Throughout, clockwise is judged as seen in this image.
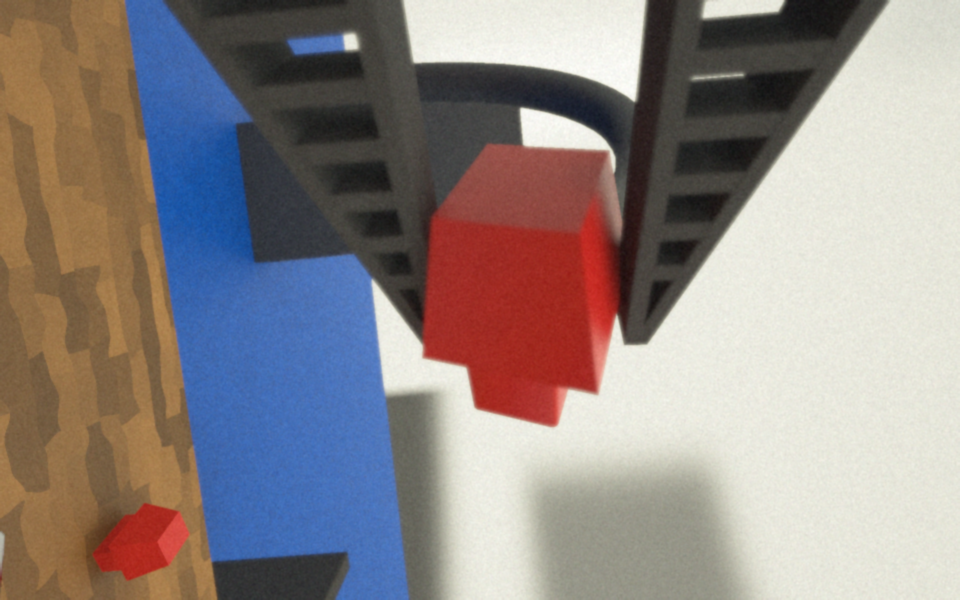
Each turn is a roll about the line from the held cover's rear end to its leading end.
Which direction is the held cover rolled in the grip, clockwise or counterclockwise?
clockwise
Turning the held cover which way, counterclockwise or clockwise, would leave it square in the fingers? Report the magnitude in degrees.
17 deg counterclockwise
